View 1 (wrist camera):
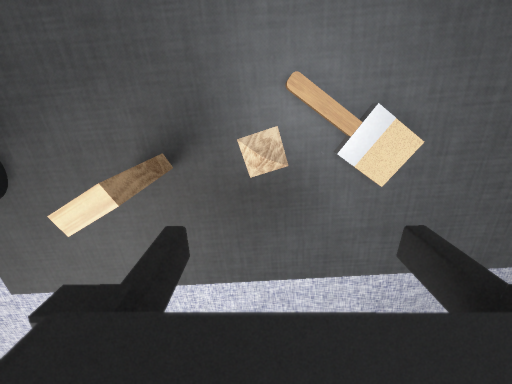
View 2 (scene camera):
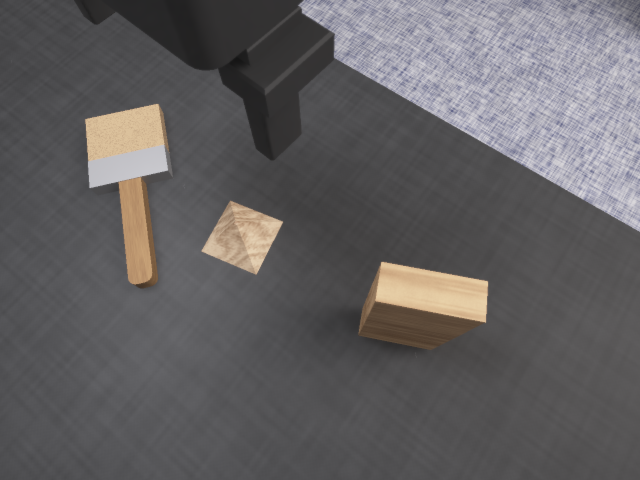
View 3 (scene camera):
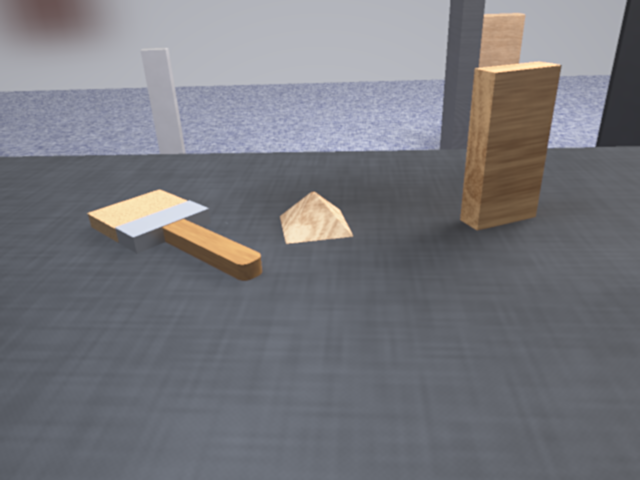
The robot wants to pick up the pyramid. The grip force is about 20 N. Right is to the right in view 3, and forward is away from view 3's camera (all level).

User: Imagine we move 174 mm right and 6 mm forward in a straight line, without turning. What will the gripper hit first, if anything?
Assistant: Nothing
